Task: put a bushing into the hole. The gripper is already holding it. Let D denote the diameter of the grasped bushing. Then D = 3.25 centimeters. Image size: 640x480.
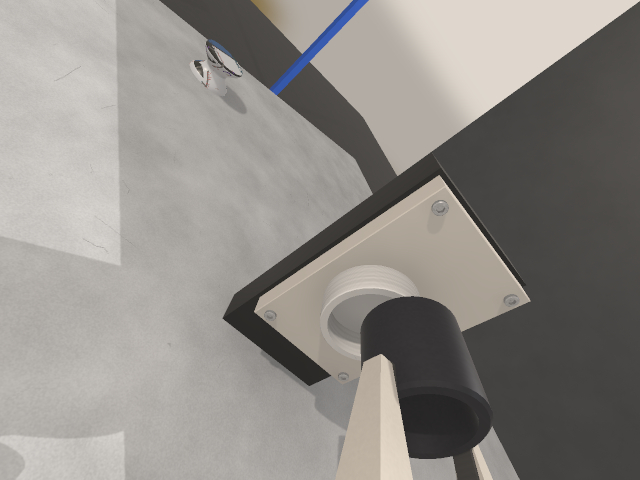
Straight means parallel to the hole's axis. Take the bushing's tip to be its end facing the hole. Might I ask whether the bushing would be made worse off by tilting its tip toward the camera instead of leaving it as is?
No
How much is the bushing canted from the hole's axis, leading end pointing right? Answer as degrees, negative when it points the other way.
-2
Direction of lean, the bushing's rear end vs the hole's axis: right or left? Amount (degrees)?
2° right
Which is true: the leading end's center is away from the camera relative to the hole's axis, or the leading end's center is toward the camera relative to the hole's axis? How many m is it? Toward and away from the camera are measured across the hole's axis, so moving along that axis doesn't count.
0.0079 m toward
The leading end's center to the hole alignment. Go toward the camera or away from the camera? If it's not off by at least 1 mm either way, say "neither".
Away
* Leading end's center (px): [408, 334]
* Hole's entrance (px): [371, 328]
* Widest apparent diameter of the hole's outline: 90 px
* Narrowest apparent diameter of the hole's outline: 63 px
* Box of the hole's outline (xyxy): [327, 294, 417, 357]
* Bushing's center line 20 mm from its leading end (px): [418, 385]
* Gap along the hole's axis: 0.0109 m
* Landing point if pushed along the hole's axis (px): [404, 311]
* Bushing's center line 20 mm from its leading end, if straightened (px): [416, 387]
